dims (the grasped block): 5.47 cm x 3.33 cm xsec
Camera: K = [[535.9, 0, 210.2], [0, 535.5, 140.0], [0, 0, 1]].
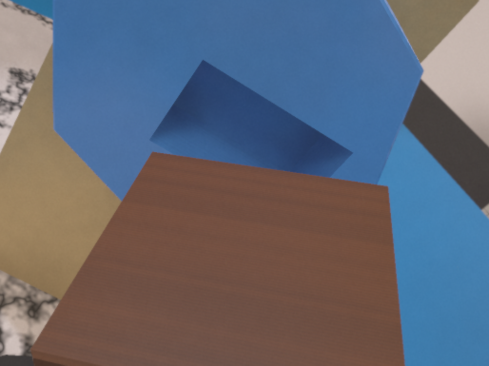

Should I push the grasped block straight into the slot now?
No. Swing the grasped block's rear end 6.2 degrees to the right, pivoting on its leading end. Twist it 30.2 degrees clockwise, as seen from its rear end. Move the grasped block 5.0 mm to the left and 4.8 mm further from the camera. Then guide it straight in.
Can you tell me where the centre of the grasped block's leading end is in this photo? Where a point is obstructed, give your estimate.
[260, 222]
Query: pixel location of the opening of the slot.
[249, 146]
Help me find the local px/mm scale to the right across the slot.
3.1
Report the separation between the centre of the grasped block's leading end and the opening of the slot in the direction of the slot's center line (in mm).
42.3 mm
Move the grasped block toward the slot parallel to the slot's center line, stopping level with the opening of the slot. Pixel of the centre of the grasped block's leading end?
[266, 134]
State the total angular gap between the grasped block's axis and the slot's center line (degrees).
6.3 degrees
